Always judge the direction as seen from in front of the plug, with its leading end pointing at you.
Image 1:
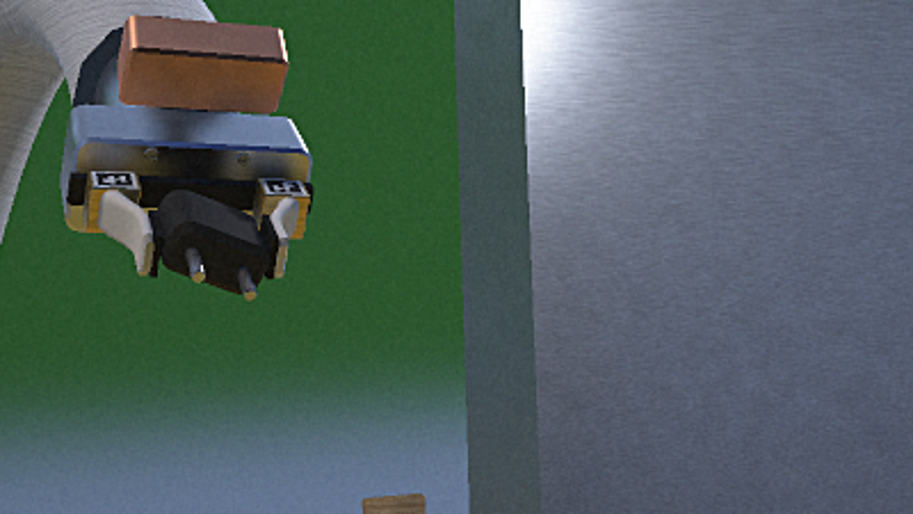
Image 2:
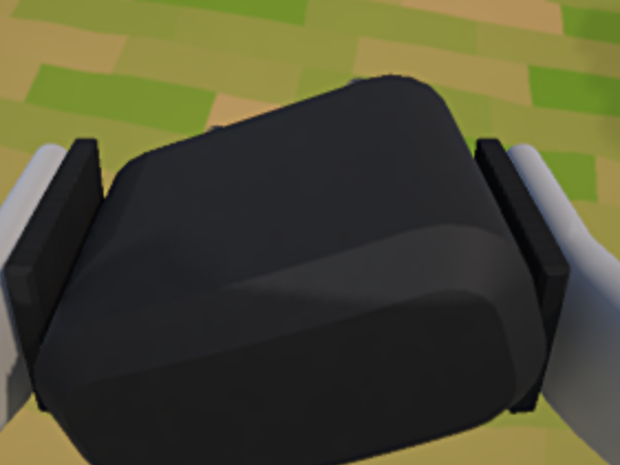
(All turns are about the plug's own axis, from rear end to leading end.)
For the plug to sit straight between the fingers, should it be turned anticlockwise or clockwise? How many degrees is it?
20 degrees anticlockwise
